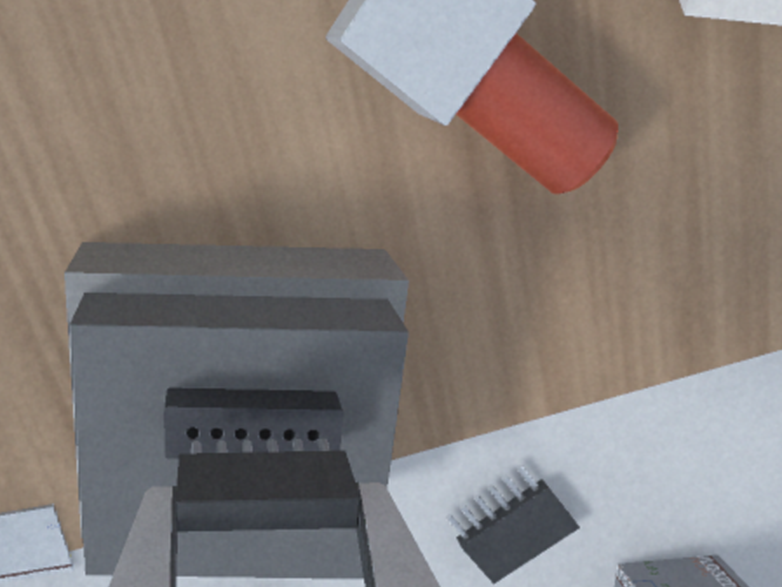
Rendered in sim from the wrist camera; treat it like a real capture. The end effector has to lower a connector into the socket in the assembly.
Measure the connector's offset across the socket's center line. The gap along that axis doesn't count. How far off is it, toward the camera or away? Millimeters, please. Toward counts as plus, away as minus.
+1.6 mm
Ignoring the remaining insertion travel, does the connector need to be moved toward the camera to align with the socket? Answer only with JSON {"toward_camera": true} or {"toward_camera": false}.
{"toward_camera": false}
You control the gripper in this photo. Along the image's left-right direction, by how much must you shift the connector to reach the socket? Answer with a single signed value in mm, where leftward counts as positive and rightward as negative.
+1.1 mm
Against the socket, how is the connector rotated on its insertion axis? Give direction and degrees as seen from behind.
Anticlockwise 2°
